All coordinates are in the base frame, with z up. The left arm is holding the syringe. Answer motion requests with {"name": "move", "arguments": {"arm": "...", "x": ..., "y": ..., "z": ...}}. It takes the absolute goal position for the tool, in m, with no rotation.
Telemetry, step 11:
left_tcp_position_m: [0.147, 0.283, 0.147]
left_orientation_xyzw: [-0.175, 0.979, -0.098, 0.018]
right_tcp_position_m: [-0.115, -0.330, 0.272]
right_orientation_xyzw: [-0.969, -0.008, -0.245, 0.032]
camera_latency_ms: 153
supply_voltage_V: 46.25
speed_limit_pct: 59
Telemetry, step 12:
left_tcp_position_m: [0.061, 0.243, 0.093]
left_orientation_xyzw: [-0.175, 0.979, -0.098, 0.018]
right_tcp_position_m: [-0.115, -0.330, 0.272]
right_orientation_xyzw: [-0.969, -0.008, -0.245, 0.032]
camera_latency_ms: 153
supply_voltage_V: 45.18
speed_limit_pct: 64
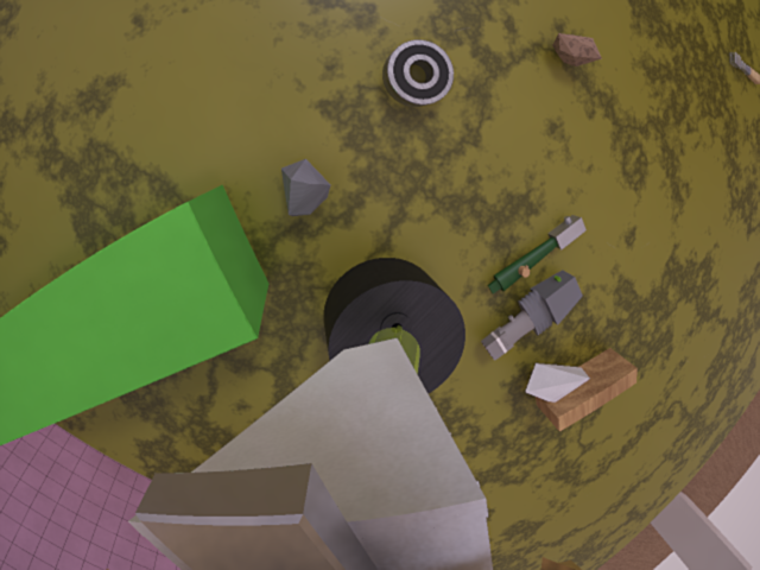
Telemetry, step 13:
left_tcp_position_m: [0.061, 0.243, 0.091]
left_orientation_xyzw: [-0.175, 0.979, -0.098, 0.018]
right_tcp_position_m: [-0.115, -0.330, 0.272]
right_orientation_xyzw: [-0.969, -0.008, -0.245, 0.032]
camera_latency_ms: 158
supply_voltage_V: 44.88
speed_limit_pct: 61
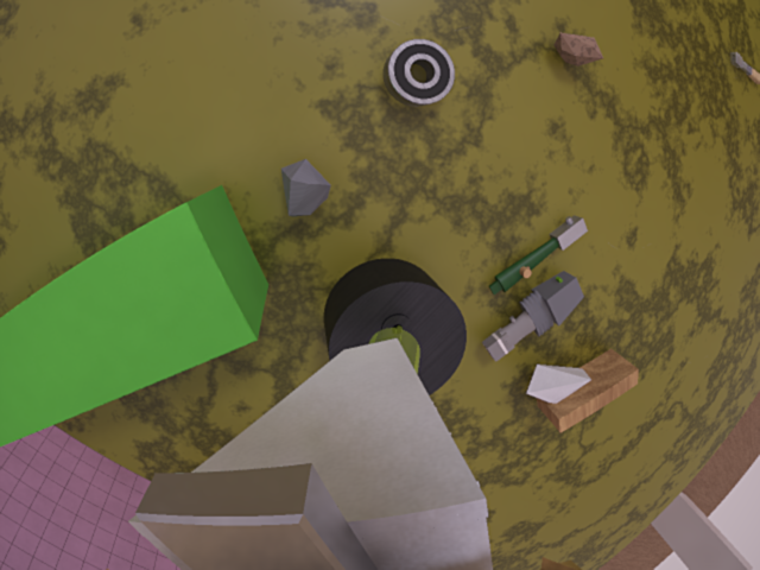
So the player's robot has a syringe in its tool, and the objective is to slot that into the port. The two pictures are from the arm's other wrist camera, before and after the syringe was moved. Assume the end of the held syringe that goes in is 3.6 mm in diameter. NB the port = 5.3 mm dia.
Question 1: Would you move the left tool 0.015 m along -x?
{"name": "move", "arguments": {"arm": "left", "x": 0.046, "y": 0.243, "z": 0.091}}
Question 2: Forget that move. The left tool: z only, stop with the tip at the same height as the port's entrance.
{"name": "move", "arguments": {"arm": "left", "x": 0.061, "y": 0.243, "z": 0.090}}
